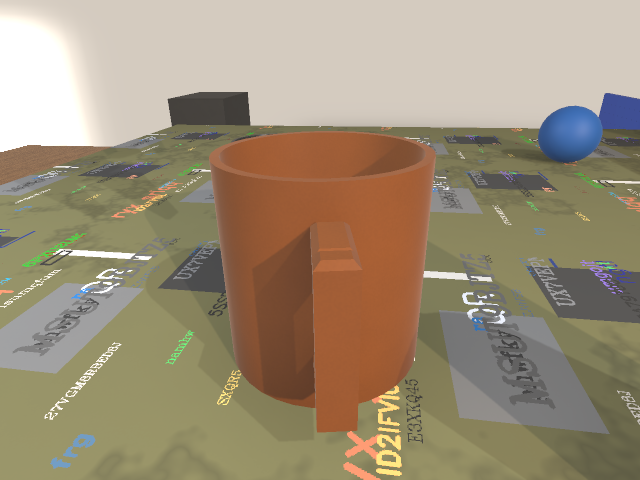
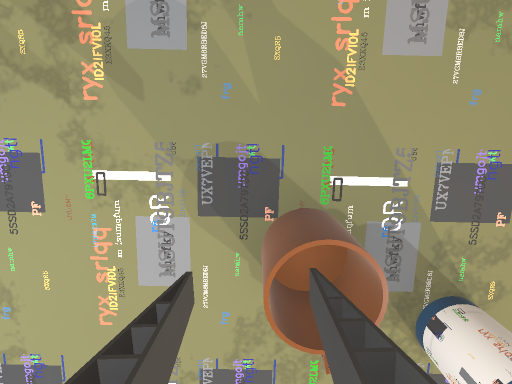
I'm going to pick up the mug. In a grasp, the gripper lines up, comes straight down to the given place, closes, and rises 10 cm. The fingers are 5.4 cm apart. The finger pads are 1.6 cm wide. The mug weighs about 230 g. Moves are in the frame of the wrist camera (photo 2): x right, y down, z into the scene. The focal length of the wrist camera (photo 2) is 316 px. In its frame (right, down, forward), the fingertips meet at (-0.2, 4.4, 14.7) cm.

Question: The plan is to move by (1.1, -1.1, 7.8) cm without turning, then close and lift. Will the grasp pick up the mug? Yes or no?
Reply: No

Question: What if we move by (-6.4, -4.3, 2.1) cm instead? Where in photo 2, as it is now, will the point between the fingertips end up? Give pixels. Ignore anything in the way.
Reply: (131, 192)

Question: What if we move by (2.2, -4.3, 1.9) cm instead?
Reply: (294, 192)
